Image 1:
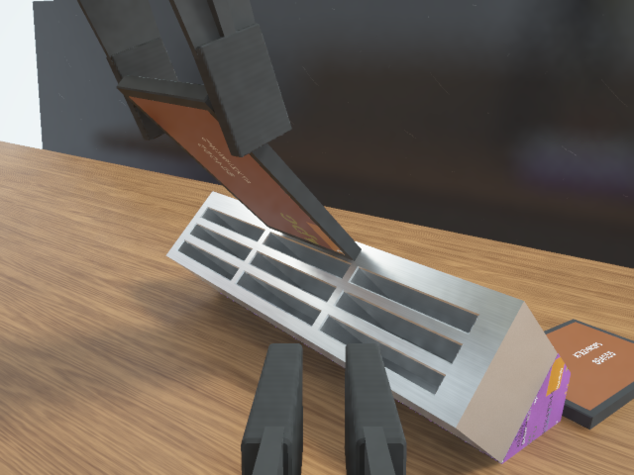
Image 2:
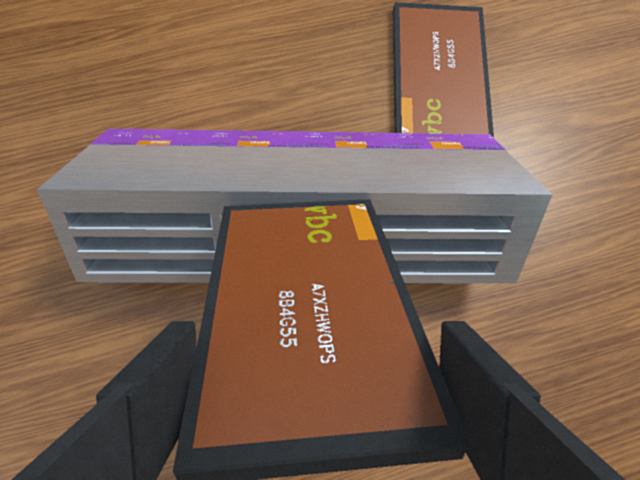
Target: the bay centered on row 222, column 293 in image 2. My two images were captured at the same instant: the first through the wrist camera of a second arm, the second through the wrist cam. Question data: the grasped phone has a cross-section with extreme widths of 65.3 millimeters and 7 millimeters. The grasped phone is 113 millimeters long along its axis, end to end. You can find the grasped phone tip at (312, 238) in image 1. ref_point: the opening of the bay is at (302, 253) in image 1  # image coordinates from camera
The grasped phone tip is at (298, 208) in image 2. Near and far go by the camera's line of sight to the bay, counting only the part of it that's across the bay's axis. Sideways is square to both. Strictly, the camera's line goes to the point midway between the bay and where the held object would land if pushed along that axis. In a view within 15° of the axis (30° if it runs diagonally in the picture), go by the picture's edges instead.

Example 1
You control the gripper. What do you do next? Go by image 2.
Tilt the grasped phone's rear end 4 degrees left, pivoting on its tip. Shift the grasped phone 2.1 mm left and 8.8 mm away from the camera. Then slide it straight in.
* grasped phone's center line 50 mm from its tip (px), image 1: (257, 183)
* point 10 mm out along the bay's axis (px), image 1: (291, 243)
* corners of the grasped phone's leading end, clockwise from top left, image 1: (275, 219), (360, 250), (354, 260), (270, 227)
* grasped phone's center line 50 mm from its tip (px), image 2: (306, 280)
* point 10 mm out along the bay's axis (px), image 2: (292, 233)
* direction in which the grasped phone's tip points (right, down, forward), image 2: [-0.09, -0.58, 0.81]
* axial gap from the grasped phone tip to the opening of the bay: 2.5 mm
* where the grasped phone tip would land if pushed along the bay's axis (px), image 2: (298, 205)
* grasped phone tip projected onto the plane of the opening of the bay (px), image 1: (314, 240)
